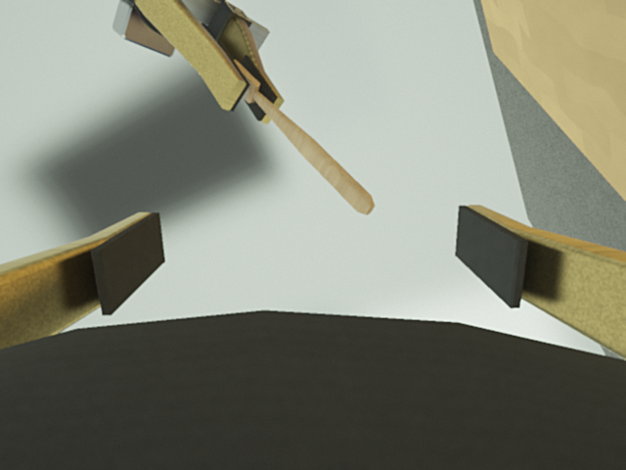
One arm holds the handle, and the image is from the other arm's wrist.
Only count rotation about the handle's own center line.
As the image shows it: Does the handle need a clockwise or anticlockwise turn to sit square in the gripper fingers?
Clockwise

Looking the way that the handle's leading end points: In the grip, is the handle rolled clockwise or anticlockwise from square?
Clockwise
